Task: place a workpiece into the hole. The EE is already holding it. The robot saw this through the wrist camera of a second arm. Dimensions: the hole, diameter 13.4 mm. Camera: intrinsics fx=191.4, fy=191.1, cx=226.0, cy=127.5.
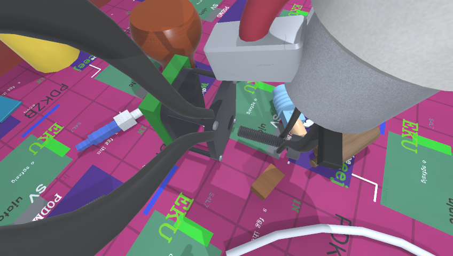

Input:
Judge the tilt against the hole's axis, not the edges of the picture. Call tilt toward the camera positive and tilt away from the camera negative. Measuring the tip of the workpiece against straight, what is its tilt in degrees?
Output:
-9°

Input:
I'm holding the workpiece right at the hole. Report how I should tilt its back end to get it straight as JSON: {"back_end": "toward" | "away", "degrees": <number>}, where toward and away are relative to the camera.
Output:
{"back_end": "away", "degrees": 9}

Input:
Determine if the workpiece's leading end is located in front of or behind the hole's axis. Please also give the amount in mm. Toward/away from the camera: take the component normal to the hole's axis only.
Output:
Hard to tell from this view: probably between 1 mm in front and 22 mm behind. I'd look again from closer, or from another side.

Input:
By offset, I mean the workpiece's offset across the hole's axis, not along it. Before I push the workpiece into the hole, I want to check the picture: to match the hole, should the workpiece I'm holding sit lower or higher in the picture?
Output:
higher

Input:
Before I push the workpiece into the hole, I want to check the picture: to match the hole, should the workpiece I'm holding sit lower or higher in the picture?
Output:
higher

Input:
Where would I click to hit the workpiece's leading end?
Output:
(239, 130)

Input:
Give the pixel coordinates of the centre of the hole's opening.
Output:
(230, 122)

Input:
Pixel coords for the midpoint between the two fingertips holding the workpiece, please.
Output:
(278, 145)

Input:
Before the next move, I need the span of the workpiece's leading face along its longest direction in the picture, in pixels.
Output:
11

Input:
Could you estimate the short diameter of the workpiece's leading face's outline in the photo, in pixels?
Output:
3

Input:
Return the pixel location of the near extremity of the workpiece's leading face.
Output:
(237, 130)

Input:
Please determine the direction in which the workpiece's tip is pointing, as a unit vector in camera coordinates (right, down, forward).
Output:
[-0.91, -0.26, 0.33]

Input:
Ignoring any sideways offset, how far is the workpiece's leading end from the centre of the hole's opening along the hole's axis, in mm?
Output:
10 mm

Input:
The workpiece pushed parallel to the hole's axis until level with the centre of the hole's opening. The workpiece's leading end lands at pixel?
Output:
(230, 128)
